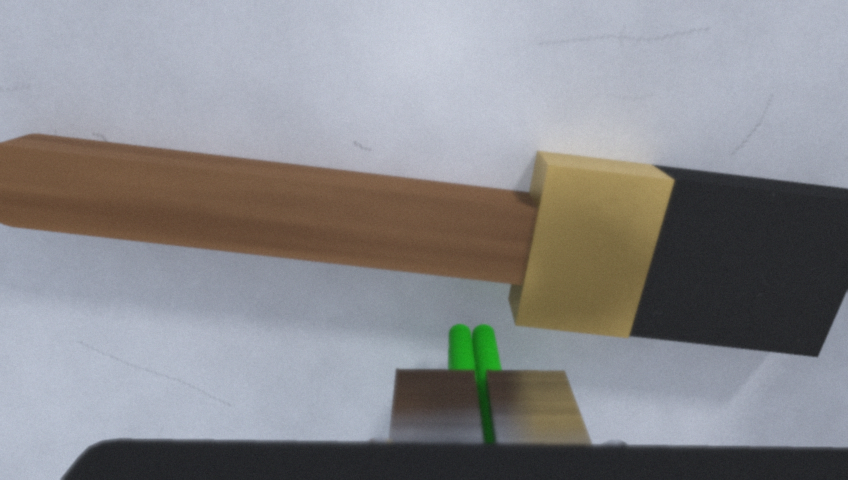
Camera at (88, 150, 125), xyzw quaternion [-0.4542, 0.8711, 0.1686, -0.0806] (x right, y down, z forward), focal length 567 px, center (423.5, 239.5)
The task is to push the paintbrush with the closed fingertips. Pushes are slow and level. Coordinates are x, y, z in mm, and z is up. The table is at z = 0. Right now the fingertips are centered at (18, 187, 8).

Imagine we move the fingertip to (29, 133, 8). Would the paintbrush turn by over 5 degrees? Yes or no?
Yes
